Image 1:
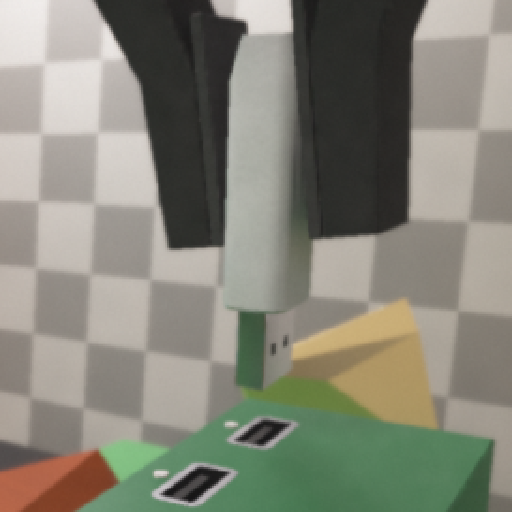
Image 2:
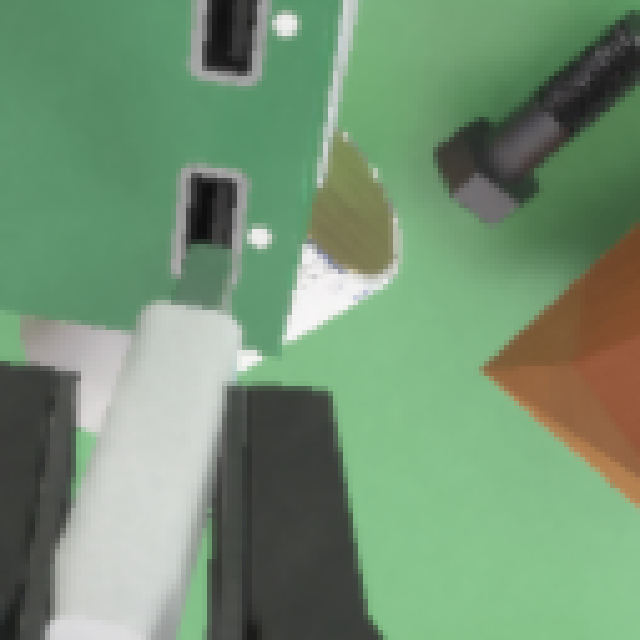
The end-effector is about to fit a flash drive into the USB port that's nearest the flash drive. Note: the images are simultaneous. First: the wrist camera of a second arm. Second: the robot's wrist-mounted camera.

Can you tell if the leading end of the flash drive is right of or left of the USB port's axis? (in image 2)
right

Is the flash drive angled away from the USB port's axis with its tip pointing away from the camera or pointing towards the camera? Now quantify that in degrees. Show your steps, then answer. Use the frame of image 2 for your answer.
If it were straight, the flash drive would be seen about 36° from end-on
It's seen about 36° from end-on
Its tail end leans 36 - 36 = 0°
Final answer: 0 degrees

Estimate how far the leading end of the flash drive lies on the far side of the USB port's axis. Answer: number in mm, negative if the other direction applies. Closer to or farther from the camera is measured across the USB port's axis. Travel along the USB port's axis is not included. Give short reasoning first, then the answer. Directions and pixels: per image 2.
Image 2: tip at [207, 294], USB port at [209, 227]
Image 1: tip at [263, 378], USB port at [263, 432]
Let g be the gap along the axis, d the offset away from image 2's camera, and s the offset to the right in image 2
s ≈ 1.7 mm
In image 2 it looks 6.4 mm out along the axis: 0.56 g + 0.83 d - 0.01 s = 6.4
In image 1 it looks 8.3 mm out along the axis: 0.94 g + 0.29 d + 0.16 s = 8.3
Solving: g = 7.8 mm, d = 2.5 mm
Final answer: 2.5

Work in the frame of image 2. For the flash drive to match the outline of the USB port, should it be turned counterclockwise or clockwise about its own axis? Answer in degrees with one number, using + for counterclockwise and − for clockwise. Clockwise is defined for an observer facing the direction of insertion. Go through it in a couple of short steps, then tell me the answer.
Across its tip, its midline runs from [185, 291] to [230, 298]
Matched to the USB port, that would run from [185, 291] to [230, 298]
So it's rolled about 0°
Final answer: 0

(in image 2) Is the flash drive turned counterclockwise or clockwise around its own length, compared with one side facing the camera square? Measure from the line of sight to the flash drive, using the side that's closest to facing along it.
counterclockwise
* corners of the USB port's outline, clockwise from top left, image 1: [232, 441], [263, 418], [293, 423], [263, 447]
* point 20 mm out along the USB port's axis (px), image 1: [268, 305]
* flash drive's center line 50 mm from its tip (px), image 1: [278, 40]
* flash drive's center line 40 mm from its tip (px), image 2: [125, 574]
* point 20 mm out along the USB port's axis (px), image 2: [175, 344]
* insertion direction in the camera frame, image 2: [0.18, -0.56, 0.81]
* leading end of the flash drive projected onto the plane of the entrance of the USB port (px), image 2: [219, 251]
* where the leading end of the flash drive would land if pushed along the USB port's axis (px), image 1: [261, 425]
